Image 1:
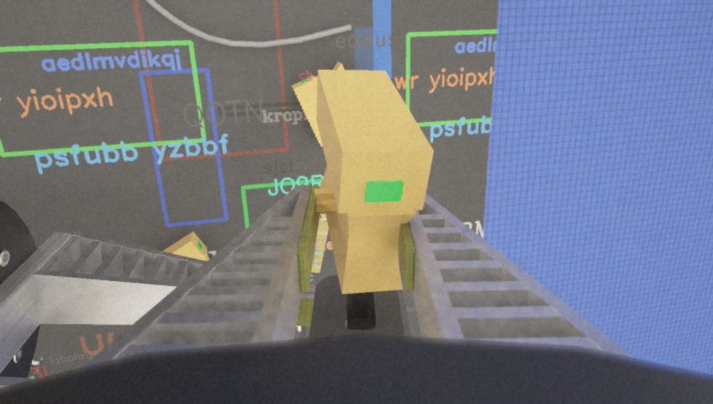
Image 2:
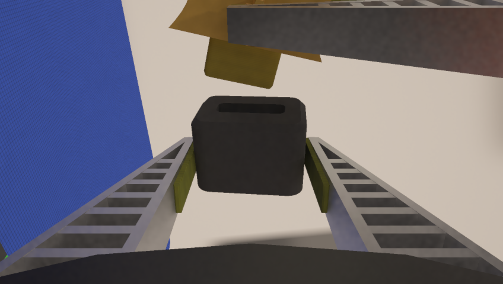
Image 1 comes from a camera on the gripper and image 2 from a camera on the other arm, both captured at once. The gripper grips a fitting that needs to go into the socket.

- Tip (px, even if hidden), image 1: (352, 264)
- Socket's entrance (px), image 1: (360, 304)
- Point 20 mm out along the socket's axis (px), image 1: (359, 243)
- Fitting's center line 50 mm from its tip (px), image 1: (367, 108)
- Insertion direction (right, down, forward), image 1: [0.01, 0.93, 0.36]
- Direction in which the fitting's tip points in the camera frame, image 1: [-0.07, 0.82, 0.57]
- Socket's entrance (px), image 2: (250, 108)
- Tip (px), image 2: (238, 79)
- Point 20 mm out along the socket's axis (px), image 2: (249, 52)
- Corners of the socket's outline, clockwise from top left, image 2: (219, 102), (285, 104), (284, 113), (214, 111)
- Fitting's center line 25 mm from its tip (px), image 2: (255, 3)
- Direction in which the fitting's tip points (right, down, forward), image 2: [-0.23, 0.88, 0.42]
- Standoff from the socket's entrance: 11.2 mm
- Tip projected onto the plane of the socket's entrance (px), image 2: (239, 110)
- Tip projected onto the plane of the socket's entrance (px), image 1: (353, 297)

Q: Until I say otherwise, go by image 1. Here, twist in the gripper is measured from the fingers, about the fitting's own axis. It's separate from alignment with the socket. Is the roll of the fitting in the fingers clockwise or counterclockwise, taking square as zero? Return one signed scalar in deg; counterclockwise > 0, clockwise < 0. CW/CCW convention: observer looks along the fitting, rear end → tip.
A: 9.3

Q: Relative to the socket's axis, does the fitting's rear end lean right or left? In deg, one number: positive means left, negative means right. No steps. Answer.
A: -5.0

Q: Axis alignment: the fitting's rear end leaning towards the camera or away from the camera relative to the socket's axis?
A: Towards

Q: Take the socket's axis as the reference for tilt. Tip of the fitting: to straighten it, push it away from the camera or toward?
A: Toward

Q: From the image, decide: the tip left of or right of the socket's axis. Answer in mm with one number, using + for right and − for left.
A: -2.2

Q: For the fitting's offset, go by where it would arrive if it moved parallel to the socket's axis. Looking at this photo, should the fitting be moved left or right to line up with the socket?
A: It should be moved right.

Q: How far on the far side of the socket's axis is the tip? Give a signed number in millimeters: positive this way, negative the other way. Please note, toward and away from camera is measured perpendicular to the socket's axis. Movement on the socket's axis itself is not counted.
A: 4.0

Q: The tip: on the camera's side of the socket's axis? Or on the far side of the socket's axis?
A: Far side

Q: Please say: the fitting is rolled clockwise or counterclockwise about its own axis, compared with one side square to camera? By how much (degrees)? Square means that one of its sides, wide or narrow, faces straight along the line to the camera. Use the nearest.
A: Counterclockwise, 13.2 degrees

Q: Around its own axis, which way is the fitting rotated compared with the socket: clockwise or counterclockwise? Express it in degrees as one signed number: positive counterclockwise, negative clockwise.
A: 9.9

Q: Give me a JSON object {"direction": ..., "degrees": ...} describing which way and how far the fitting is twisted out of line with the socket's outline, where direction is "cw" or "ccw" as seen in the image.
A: {"direction": "ccw", "degrees": 9.9}
